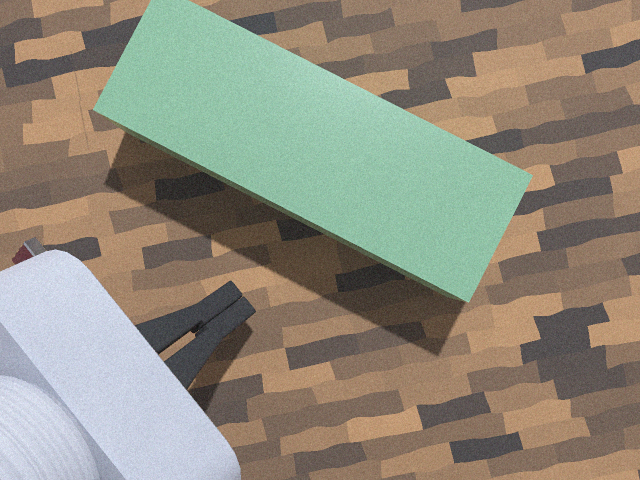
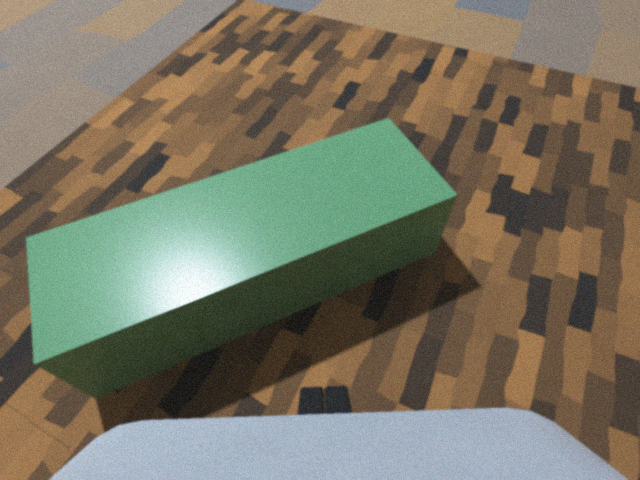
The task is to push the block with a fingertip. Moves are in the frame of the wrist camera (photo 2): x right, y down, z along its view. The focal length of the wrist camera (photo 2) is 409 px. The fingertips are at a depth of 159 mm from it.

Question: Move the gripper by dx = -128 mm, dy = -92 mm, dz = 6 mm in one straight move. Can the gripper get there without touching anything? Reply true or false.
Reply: false

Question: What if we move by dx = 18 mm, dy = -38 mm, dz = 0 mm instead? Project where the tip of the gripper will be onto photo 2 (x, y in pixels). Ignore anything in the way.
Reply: (369, 301)

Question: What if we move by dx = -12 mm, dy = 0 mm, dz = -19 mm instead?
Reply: (290, 421)

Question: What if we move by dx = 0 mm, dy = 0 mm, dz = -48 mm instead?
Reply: (326, 466)
